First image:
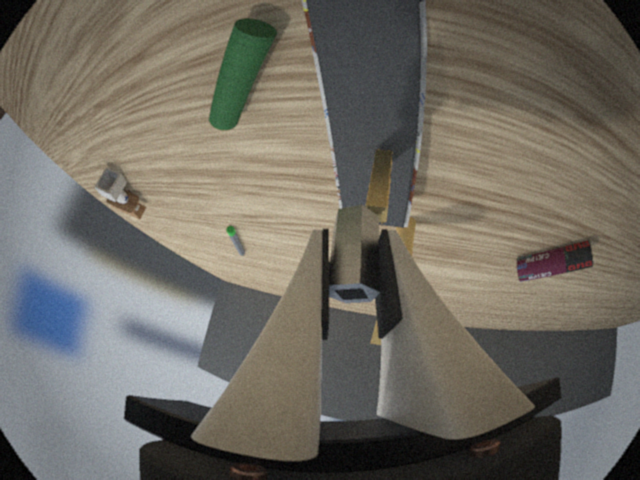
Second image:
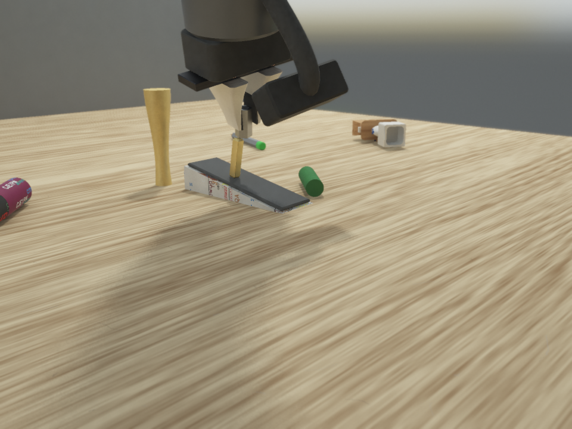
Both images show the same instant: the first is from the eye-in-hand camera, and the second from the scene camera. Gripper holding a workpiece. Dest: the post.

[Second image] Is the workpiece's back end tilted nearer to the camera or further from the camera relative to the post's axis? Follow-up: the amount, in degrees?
nearer, 6°

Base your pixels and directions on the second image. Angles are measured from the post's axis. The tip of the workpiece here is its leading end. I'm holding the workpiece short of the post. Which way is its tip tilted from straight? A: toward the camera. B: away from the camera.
B

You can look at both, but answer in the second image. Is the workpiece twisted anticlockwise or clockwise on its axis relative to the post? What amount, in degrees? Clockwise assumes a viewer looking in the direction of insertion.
anticlockwise, 14°

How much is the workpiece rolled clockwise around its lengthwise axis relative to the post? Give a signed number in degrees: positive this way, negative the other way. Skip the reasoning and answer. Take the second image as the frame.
-14

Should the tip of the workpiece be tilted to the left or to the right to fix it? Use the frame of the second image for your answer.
The tip should be tilted to the left.

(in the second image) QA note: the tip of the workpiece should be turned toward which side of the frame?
Left

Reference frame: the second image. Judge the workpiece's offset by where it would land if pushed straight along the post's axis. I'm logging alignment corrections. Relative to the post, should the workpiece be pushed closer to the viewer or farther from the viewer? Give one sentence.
It should be pushed closer to the viewer.

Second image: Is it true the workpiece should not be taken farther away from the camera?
Yes
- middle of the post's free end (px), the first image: x=375, y=217
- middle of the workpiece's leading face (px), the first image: x=355, y=219
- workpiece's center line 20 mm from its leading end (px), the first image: x=352, y=283
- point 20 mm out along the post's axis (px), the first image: x=364, y=280
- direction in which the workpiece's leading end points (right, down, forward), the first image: [0.13, -0.82, 0.57]
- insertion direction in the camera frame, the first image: [0.26, -0.81, 0.53]
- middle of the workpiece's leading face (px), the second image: x=243, y=135
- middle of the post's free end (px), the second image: x=238, y=138
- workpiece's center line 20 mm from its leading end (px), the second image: x=243, y=111
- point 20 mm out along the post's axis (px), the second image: x=240, y=113
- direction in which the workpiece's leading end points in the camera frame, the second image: [-0.03, 0.86, 0.50]
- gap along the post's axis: 1.5 mm
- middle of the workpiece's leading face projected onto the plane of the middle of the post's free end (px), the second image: x=243, y=137
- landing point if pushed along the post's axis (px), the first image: x=356, y=215
